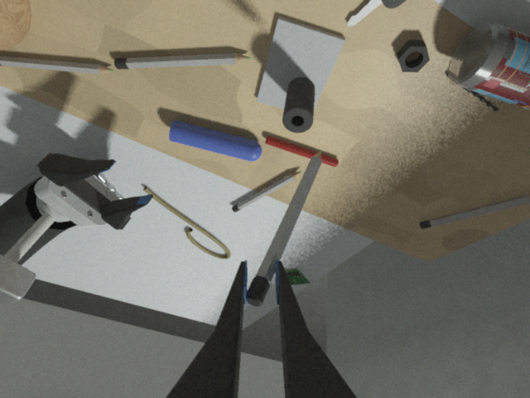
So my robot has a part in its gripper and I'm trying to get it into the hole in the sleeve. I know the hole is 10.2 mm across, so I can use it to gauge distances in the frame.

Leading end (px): [320, 151]
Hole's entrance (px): [297, 121]
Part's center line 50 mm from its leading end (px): [299, 198]
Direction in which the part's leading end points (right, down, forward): [0.39, -0.68, 0.62]
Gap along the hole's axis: 2.78 cm
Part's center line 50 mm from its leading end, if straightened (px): [318, 205]
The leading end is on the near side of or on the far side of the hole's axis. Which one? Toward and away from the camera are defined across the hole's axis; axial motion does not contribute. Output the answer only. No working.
Far side
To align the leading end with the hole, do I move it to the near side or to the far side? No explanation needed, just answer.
Near side
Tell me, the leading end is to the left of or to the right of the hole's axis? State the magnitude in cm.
Right, 1.86 cm
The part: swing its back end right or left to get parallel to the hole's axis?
Right
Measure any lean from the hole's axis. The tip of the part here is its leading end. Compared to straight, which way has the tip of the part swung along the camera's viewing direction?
Away from the camera
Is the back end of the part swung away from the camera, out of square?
No
